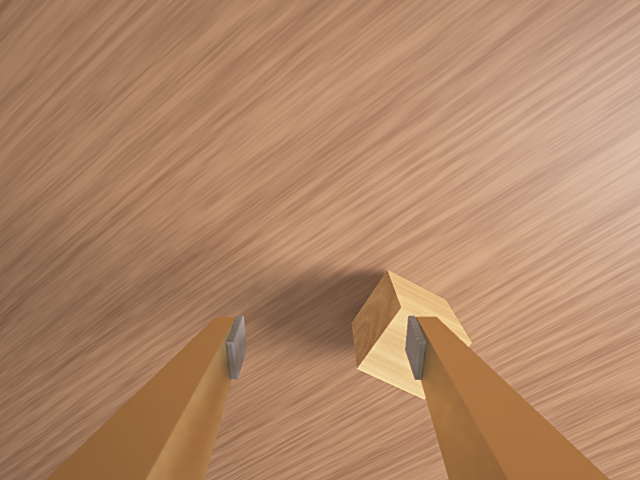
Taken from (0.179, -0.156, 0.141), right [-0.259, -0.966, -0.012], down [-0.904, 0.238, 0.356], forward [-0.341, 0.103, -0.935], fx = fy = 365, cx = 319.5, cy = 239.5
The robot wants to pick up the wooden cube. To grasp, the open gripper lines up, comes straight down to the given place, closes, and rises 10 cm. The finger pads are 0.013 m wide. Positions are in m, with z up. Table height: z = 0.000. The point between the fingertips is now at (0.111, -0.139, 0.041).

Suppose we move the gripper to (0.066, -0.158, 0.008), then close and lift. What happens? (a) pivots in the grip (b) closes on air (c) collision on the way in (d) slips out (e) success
d
